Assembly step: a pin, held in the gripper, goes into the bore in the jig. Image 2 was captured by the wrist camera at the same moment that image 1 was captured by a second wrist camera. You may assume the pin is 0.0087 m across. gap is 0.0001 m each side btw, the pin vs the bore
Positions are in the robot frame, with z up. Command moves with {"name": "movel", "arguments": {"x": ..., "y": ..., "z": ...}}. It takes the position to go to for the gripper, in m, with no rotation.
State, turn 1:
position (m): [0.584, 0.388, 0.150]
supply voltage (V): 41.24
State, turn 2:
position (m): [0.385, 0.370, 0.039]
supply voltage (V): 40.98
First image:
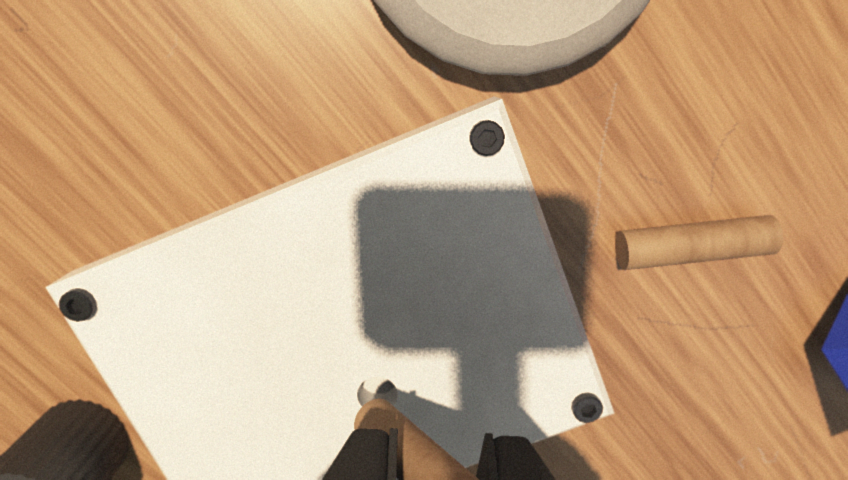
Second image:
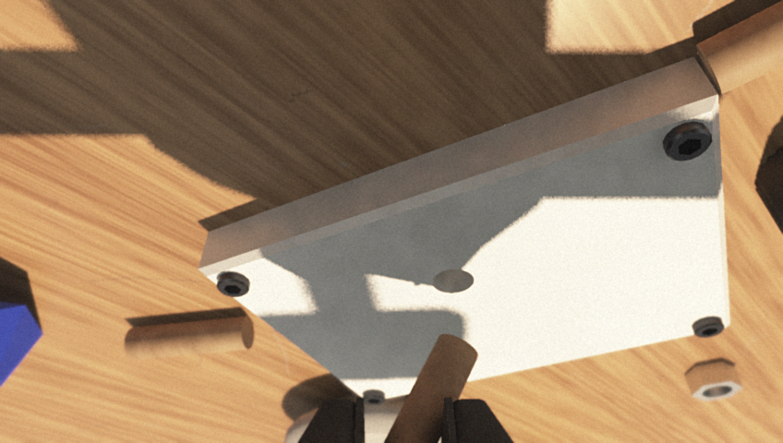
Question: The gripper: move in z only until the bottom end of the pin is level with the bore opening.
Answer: {"name": "movel", "arguments": {"x": 0.385, "y": 0.370, "z": 0.025}}
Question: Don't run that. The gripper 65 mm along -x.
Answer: {"name": "movel", "arguments": {"x": 0.320, "y": 0.370, "z": 0.039}}
